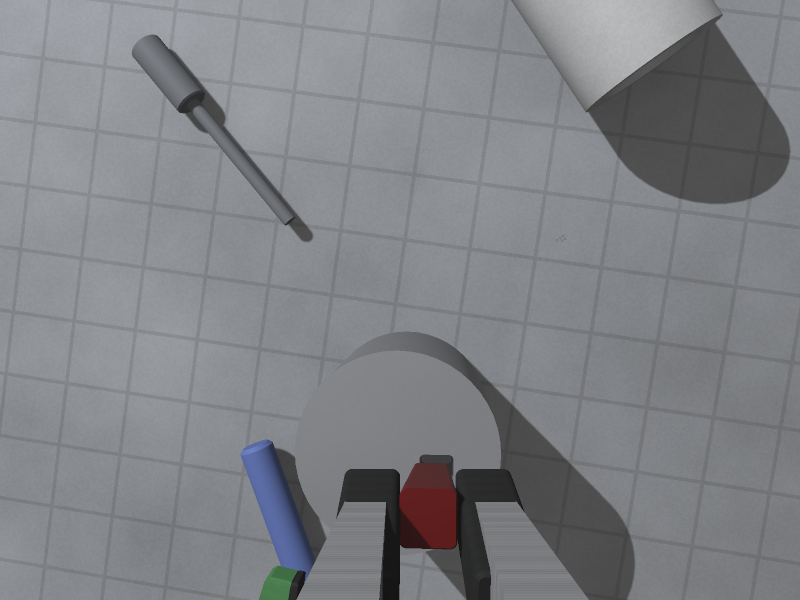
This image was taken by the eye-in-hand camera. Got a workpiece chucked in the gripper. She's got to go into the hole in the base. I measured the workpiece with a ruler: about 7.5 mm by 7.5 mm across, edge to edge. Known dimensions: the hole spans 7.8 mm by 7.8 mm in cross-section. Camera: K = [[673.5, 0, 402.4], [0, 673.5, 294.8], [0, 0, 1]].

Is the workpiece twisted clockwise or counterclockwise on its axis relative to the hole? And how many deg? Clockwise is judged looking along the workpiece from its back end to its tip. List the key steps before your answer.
Across its tip, its midline runs from (413, 480) to (448, 481)
Matched to the hole, that would run from (413, 480) to (448, 481)
So it's rolled about 0°
So: 0 deg

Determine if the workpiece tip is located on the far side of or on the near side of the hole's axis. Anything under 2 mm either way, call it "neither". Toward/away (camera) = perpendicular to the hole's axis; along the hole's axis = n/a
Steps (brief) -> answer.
Tip at (431, 481), hole at (436, 471)
Gap along the axis ≈ 11.1 mm
Pushed straight in, it lands at (431, 465)
Its miss has a component of 5.5 px to the near side
Scale that way ≈ 4.28 px/mm
Offset = 5.5 / 4.28 = 1.3 mm
So: neither

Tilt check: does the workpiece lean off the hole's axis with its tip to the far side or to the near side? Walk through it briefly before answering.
Tip at (431, 481)
50 mm back along its center line: (428, 510)
If it were straight, that would be at (426, 593)
The difference has a component of 79.3 px to the near side
At about 6.98 px/mm, that's 79.3 / 6.98 = 11.4 mm
Its back end leans asin(11.4 / 50) = 13° that way, so its tip points to the far side
So: far side
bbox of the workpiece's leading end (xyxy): [413, 462, 448, 499]
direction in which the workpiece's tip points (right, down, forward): [0.05, 0.19, 0.98]
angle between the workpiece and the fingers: 21 deg
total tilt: 13 deg
